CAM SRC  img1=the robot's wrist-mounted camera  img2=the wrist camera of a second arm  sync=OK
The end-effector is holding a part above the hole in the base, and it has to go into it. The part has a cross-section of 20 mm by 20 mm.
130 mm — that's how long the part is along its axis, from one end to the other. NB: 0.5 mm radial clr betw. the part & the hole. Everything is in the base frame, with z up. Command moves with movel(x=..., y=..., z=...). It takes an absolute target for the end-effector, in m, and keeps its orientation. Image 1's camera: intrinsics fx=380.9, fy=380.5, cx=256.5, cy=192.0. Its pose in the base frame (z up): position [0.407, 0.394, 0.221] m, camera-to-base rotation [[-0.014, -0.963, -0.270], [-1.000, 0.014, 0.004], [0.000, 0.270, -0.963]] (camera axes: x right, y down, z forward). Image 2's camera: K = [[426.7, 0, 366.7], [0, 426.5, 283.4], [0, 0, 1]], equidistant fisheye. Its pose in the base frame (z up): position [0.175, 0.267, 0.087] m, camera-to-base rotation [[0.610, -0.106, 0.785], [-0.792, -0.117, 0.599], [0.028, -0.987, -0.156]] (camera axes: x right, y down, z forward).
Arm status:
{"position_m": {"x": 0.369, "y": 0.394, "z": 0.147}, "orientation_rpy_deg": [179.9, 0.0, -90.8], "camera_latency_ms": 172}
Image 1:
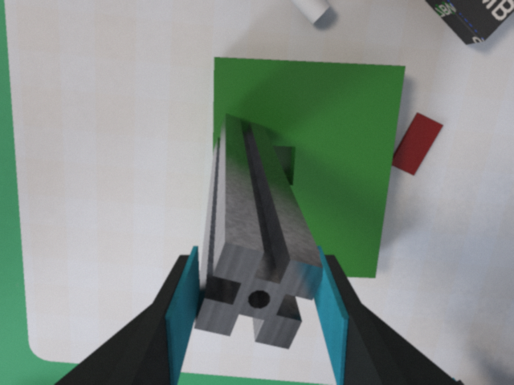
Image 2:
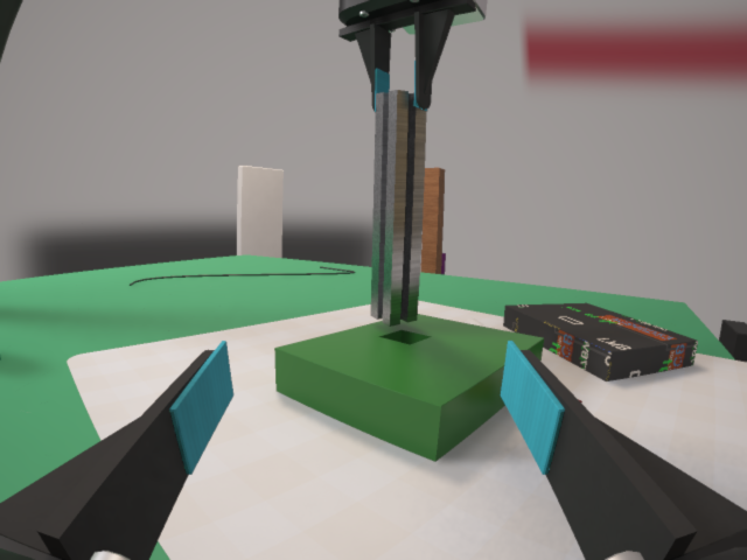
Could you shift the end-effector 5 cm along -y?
movel(x=0.369, y=0.344, z=0.147)
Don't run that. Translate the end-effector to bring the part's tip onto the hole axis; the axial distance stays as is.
movel(x=0.354, y=0.376, z=0.147)
